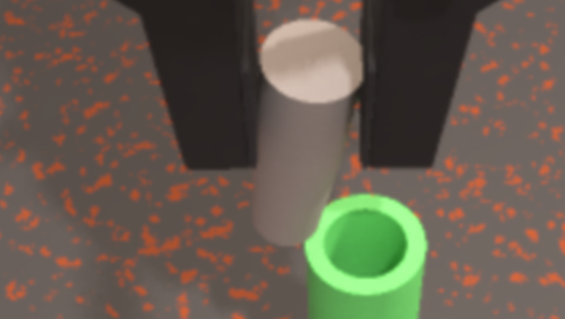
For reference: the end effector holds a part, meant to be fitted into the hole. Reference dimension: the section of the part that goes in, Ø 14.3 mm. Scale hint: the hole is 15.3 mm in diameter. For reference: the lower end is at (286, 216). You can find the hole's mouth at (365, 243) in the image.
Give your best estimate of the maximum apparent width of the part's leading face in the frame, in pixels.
68
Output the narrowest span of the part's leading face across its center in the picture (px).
58
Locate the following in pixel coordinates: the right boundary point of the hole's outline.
(408, 242)
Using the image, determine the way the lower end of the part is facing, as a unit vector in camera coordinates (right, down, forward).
[-0.10, 0.47, 0.88]
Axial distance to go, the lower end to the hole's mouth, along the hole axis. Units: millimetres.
7.7 mm
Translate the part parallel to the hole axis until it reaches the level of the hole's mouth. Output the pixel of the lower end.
(287, 241)
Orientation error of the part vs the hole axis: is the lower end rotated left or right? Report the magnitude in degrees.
7° left
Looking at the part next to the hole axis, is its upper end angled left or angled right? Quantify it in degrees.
7° right
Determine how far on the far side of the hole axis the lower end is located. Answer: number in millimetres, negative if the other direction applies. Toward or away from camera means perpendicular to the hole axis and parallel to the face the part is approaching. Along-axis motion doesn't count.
0.7
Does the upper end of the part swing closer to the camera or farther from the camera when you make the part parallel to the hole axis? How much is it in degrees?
5° farther
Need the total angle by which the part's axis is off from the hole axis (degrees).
9
